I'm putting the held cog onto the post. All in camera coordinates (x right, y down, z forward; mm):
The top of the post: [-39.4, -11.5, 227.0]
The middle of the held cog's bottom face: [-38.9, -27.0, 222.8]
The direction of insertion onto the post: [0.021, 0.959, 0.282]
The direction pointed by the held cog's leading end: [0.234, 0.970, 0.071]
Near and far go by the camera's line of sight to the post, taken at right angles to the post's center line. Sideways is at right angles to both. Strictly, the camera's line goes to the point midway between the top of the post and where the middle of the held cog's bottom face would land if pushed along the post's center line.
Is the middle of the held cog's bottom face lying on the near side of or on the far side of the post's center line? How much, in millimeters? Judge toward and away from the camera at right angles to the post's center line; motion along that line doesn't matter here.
0 mm
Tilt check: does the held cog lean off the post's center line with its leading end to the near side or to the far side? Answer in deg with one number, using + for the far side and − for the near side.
-14
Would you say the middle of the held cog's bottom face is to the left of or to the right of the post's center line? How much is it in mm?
1 mm right
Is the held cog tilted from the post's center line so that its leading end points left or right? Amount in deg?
10 degrees right
